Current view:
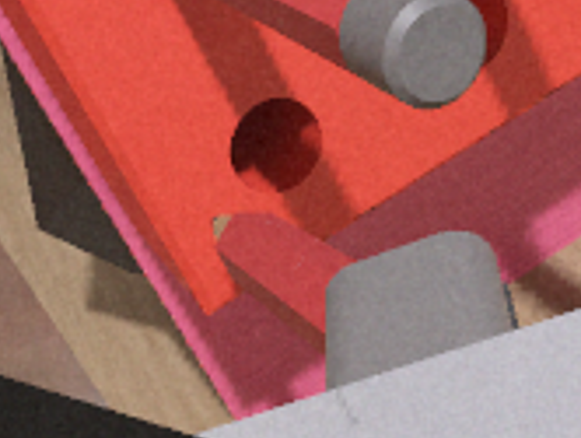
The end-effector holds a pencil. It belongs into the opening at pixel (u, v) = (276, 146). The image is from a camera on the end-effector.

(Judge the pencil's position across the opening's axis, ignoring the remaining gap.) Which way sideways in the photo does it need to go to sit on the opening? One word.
right

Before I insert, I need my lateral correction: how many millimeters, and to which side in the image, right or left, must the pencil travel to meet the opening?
14 mm, right

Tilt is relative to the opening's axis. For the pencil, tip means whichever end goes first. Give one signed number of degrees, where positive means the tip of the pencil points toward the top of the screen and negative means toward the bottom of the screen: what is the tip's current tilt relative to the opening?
-10.9

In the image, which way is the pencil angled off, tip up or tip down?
Tip down

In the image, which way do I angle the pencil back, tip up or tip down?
Tip up

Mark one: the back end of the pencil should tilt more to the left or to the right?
right

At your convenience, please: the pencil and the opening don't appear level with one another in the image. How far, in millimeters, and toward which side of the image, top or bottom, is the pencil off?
Toward the bottom, 7 mm

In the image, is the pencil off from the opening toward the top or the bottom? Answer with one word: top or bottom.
bottom

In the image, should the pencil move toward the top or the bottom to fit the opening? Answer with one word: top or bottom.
top
